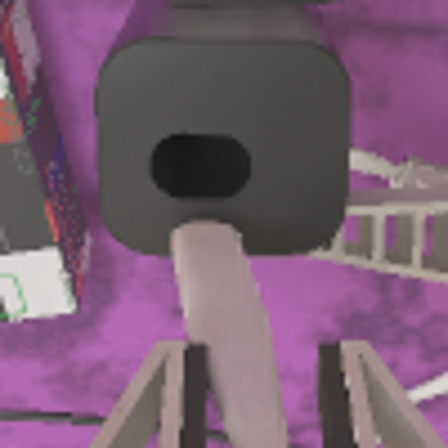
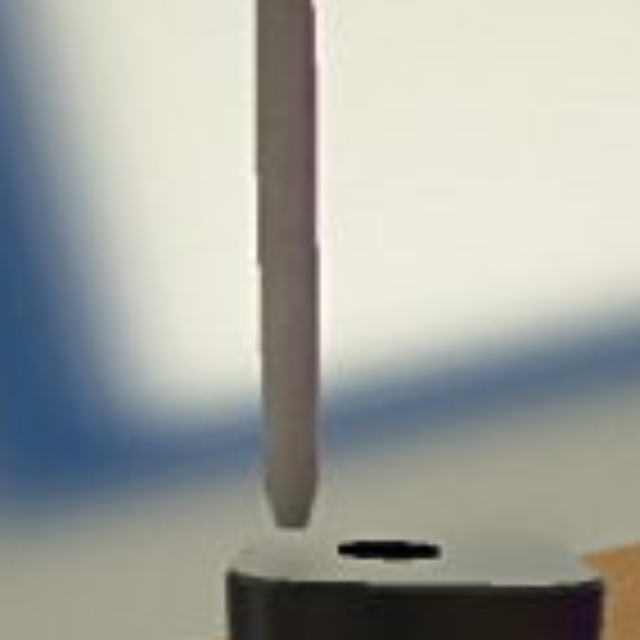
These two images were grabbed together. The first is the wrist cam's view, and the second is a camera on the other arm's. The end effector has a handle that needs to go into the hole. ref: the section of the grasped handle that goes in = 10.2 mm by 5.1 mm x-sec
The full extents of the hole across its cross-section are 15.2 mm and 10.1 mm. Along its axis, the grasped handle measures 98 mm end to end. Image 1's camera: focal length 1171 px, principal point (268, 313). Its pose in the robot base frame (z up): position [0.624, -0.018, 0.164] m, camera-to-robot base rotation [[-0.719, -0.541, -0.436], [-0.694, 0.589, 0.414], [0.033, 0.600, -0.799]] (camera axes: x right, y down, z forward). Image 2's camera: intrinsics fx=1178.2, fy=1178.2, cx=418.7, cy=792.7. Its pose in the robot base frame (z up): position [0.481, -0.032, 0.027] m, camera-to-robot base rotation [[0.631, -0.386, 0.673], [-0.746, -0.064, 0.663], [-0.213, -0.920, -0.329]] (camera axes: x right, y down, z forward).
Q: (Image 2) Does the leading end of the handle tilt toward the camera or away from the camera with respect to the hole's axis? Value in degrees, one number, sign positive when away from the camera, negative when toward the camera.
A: 7

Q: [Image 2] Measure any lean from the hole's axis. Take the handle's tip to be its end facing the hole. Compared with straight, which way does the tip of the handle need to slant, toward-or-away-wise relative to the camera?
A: Toward the camera

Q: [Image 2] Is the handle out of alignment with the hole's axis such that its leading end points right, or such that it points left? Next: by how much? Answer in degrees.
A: 0 degrees
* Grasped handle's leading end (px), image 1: (201, 232)
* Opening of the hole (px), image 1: (200, 166)
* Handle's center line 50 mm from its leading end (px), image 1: (242, 378)
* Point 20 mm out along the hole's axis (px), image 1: (197, 208)
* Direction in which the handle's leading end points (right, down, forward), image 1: [-0.14, -0.39, 0.91]
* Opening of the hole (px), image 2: (389, 550)
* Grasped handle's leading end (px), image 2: (292, 522)
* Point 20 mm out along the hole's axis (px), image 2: (392, 332)
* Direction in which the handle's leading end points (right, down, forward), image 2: [-0.03, 0.90, 0.42]
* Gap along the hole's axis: 0.25 cm
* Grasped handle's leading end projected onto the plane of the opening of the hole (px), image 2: (293, 548)
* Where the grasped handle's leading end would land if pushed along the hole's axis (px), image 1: (202, 226)

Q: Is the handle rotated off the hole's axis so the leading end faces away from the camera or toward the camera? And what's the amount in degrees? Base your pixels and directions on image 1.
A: Away, 1 degree

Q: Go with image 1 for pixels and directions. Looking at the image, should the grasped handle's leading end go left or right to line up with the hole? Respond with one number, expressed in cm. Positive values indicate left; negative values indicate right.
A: 0.09
